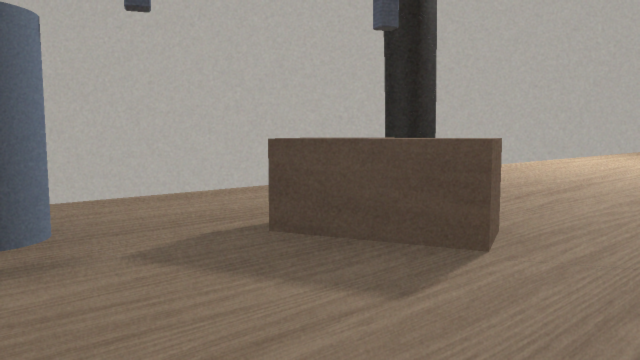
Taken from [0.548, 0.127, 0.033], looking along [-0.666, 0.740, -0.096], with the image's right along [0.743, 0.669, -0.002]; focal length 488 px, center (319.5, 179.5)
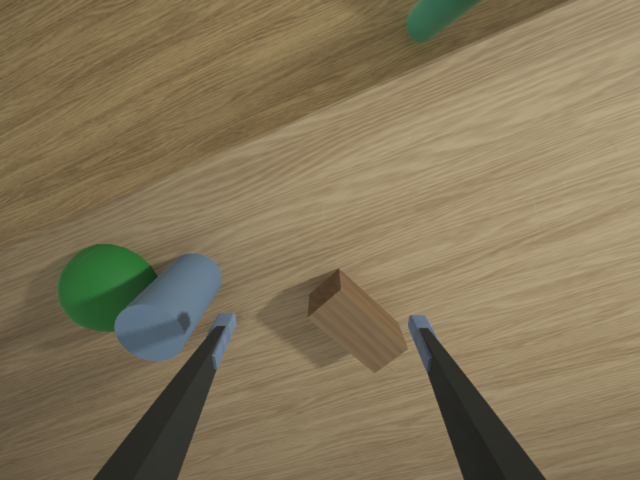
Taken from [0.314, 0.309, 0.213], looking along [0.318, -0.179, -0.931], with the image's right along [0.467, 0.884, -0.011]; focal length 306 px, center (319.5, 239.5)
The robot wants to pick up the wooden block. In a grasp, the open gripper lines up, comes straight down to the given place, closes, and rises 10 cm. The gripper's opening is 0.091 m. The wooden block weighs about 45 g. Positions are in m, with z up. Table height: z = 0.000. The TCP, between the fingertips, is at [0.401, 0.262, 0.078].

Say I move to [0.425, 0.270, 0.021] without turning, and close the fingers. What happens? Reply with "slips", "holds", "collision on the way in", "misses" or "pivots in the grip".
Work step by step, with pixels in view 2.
Open fingertips: [284, 290] and [410, 292]
Their height above the table: 0.021 m
Way in: clear.
The fingers overlap it by 0.011 m from their tips.
They meet a corner or a slope.
That's too steep for friction to hold.
Answer: slips

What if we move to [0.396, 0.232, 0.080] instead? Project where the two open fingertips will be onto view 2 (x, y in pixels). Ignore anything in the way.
[182, 335] and [352, 336]

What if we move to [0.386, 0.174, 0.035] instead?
[133, 314] and [263, 315]

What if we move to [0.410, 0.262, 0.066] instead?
[250, 317] and [408, 319]

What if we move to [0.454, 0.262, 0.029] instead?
[293, 332] and [418, 333]

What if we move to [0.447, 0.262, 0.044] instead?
[286, 338] and [420, 339]

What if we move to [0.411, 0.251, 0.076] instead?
[229, 337] and [395, 339]

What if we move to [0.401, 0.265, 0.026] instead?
[260, 271] and [392, 272]

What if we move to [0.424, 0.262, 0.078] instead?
[258, 349] and [423, 350]
